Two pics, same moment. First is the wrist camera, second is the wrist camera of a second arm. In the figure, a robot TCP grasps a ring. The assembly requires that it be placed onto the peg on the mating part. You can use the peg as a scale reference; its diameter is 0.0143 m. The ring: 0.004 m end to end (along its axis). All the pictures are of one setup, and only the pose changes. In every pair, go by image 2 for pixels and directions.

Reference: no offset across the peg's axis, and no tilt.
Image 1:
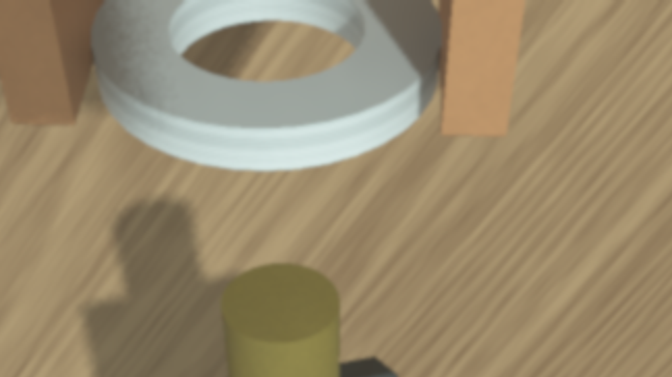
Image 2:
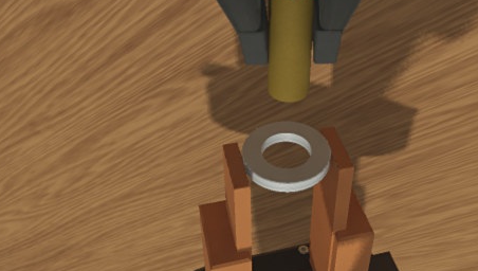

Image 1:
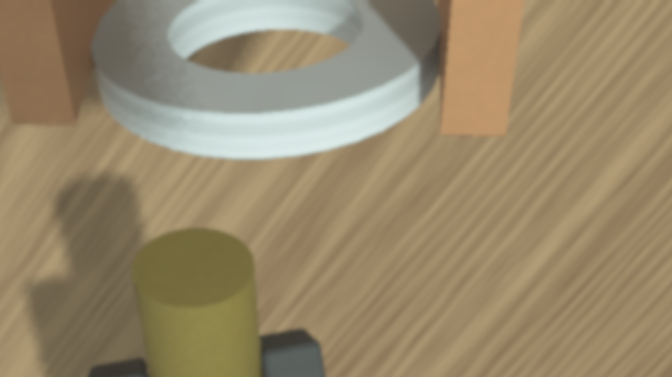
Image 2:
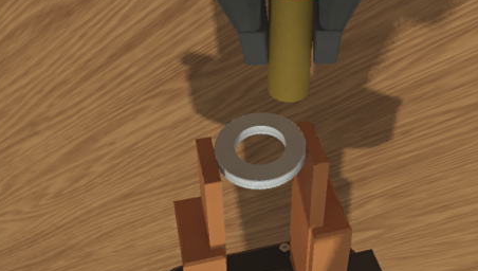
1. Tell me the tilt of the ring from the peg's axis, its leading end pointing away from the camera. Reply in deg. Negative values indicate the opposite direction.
-5
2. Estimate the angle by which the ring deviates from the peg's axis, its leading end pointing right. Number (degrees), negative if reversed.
-2
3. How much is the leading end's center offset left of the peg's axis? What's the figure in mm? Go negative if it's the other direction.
9.8
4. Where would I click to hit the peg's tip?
(288, 89)
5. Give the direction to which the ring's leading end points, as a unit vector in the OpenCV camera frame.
[0.01, -0.73, -0.68]

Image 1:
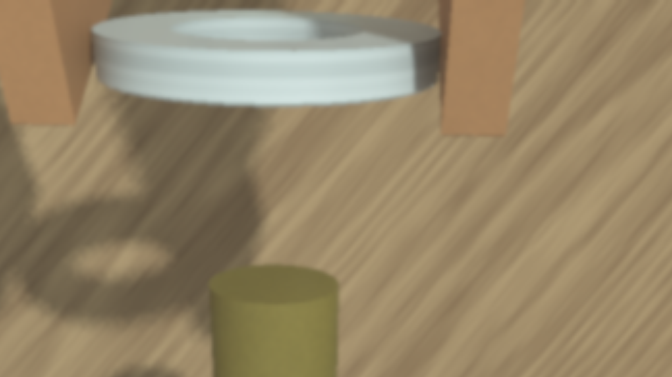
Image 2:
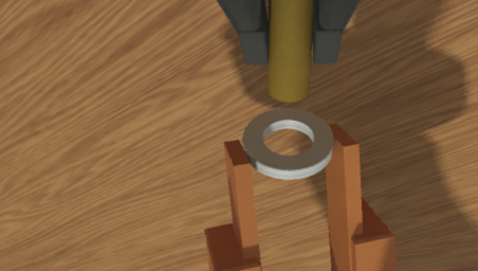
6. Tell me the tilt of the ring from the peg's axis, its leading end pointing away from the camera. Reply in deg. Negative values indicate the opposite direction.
0
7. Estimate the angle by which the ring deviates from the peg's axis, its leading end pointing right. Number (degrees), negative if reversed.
0
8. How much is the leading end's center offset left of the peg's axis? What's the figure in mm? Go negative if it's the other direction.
-0.6
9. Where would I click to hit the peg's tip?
(288, 89)
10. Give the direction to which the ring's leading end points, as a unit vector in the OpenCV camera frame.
[0.04, -0.79, -0.61]

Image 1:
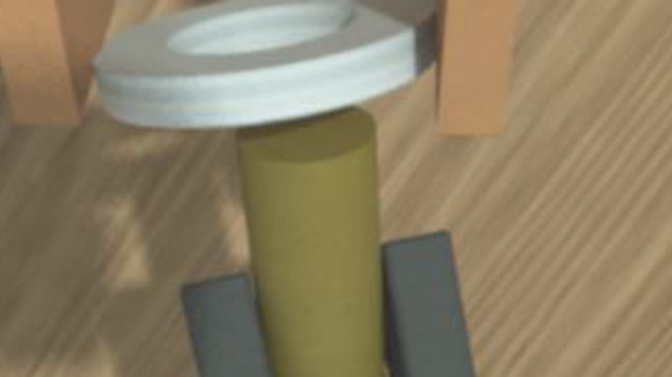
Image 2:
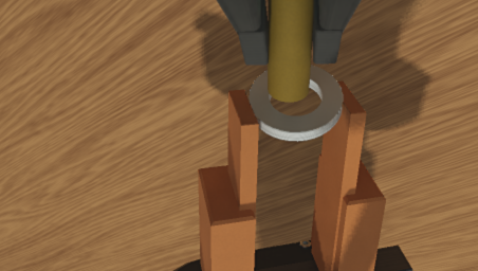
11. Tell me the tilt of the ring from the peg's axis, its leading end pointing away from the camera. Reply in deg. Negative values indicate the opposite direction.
-9
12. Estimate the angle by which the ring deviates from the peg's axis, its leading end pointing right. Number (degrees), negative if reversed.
-2
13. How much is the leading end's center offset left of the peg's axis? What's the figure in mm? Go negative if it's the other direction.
-2.6
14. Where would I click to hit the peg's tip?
(288, 89)
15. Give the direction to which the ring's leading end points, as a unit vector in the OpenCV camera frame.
[0.01, -0.68, -0.73]

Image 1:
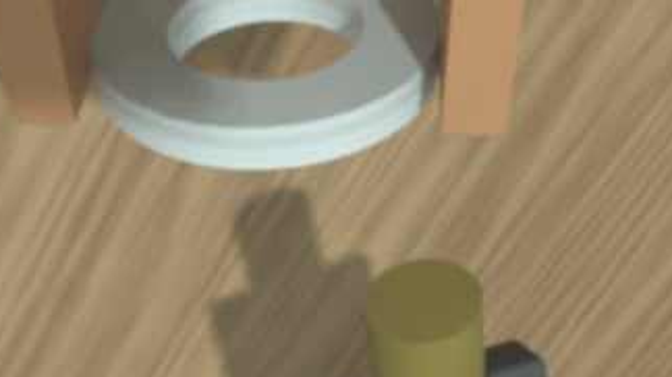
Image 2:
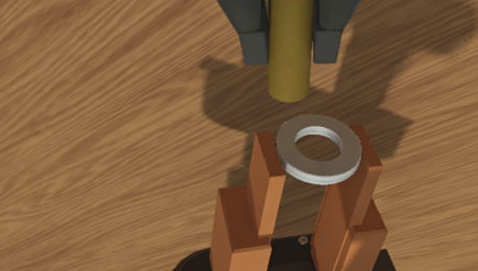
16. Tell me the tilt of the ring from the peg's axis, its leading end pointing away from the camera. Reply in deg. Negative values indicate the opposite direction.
-1
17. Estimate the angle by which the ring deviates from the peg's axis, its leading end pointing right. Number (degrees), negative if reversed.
6
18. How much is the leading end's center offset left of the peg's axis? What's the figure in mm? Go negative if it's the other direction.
-12.2
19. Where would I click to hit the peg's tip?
(288, 89)
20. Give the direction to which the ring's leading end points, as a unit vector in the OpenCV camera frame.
[0.14, -0.77, -0.63]

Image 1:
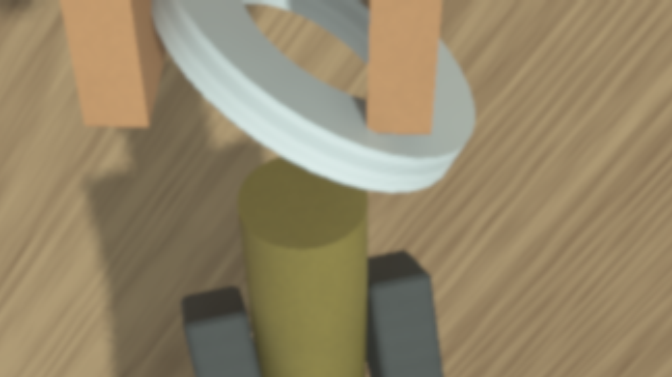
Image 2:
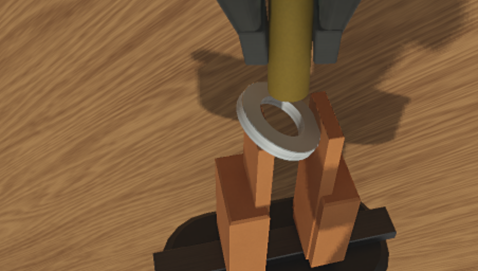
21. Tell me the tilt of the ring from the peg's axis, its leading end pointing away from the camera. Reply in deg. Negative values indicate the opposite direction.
-1
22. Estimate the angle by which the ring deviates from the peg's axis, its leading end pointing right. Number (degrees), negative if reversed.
30
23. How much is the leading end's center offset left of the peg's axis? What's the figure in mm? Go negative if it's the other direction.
1.7
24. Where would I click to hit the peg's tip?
(288, 89)
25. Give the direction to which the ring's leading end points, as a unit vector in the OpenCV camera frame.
[0.54, -0.66, -0.52]
